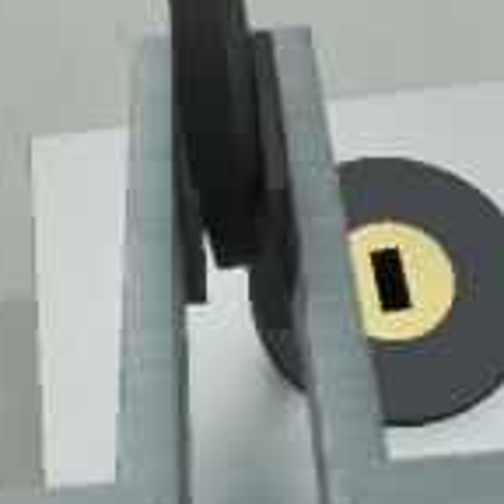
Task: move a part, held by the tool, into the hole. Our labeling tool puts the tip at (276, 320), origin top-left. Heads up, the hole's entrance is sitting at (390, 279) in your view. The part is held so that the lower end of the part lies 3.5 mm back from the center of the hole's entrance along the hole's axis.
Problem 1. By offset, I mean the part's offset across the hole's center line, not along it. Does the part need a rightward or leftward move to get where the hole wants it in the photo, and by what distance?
Rightward, 10.5 mm
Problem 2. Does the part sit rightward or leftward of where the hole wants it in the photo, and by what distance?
Leftward, 10.5 mm
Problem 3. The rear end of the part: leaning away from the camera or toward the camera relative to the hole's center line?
Toward
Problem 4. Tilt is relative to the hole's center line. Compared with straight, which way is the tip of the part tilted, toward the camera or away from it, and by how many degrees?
Away from the camera, 2.0°
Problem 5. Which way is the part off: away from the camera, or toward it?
toward
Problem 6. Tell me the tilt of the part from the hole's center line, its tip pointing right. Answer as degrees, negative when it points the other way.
5.8
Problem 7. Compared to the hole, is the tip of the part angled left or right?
Right.
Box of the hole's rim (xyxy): [368, 247, 413, 313]
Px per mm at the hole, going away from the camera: 9.7
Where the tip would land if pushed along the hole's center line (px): (276, 340)
